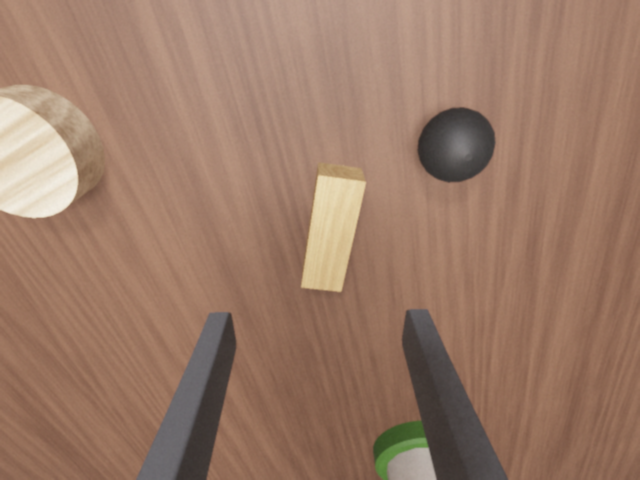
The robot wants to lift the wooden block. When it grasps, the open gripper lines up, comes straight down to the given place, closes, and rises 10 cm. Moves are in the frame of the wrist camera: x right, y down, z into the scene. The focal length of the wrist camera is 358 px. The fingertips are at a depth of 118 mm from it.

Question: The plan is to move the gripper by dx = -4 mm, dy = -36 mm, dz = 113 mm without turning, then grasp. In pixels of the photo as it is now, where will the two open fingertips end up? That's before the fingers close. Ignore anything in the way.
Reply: (270, 228) and (357, 227)

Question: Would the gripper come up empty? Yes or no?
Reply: No

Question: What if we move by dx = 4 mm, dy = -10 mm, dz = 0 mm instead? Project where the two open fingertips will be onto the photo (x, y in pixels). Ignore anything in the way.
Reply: (244, 297) and (414, 294)

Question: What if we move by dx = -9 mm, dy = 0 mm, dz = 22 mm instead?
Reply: (225, 314) and (367, 311)

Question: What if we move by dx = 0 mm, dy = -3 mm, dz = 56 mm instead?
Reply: (261, 293) and (376, 291)

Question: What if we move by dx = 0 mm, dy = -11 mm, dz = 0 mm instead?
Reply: (234, 294) and (403, 291)
